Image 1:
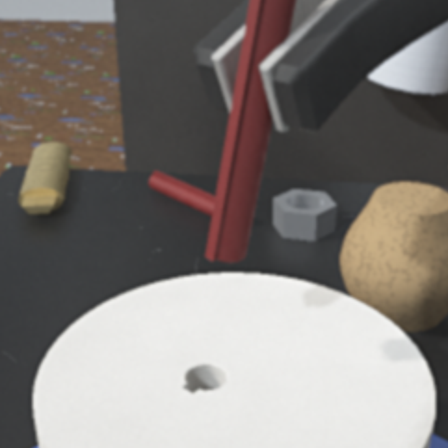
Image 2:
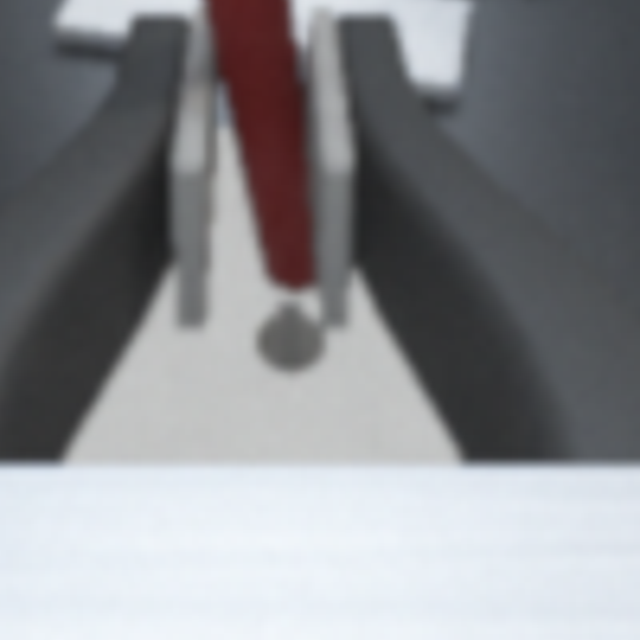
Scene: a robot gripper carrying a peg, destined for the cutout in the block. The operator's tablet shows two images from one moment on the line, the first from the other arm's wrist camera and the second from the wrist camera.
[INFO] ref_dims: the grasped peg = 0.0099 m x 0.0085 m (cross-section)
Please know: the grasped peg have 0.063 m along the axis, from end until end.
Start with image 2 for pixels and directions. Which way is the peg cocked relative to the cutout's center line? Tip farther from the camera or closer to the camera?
Farther

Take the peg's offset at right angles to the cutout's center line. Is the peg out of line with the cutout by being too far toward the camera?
Yes
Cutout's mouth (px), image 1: (206, 376)
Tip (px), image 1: (225, 254)
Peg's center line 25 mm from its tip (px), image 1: (246, 145)
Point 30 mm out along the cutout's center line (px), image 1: (203, 261)
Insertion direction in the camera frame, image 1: [0.01, 0.88, 0.47]
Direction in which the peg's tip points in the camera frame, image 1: [-0.16, 0.88, 0.44]
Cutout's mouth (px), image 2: (290, 341)
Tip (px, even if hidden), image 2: (296, 263)
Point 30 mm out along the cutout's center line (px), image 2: (293, 207)
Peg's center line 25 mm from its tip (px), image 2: (276, 153)
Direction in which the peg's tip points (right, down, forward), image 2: [0.11, 0.63, 0.77]
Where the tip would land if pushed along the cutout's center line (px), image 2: (293, 389)
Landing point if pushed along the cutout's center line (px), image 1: (226, 360)

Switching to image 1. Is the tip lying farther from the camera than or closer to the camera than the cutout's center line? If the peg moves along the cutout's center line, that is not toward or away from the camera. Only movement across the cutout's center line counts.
Farther

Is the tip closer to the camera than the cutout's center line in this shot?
No
